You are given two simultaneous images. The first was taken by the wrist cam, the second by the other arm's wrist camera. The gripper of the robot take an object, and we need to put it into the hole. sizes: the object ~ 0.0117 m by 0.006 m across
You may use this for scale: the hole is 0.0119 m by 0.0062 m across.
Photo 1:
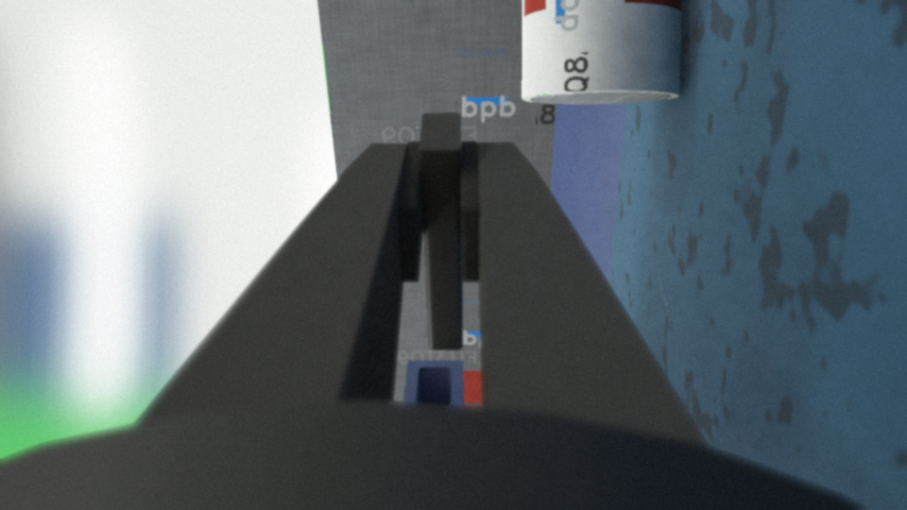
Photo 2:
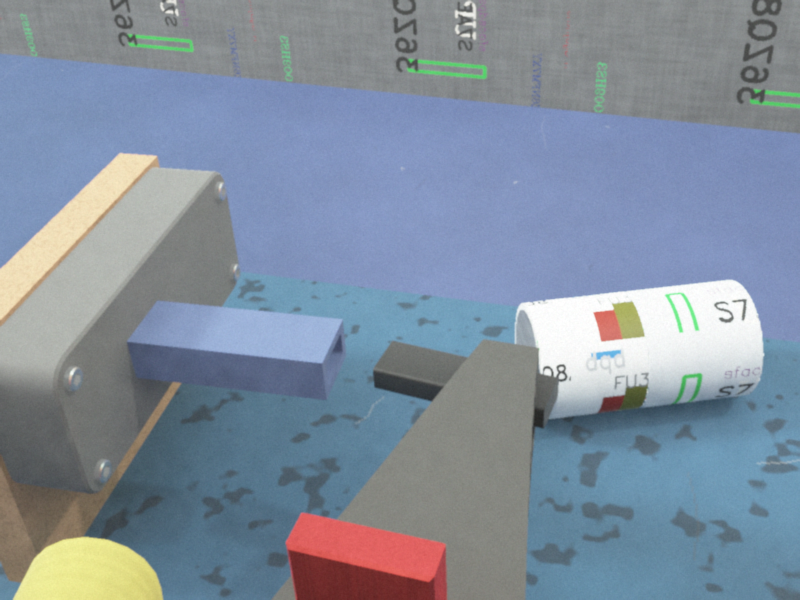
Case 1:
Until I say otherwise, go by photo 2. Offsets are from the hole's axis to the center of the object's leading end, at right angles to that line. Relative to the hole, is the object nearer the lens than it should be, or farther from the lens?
Farther
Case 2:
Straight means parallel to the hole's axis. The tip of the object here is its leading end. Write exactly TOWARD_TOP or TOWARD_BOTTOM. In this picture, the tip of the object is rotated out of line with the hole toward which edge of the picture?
TOWARD_TOP
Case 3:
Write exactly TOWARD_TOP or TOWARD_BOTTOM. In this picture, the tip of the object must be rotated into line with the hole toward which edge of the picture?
TOWARD_BOTTOM
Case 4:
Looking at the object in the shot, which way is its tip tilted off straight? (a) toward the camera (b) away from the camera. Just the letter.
b
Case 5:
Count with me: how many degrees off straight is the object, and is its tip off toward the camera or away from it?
7.8 degrees, away from the camera.
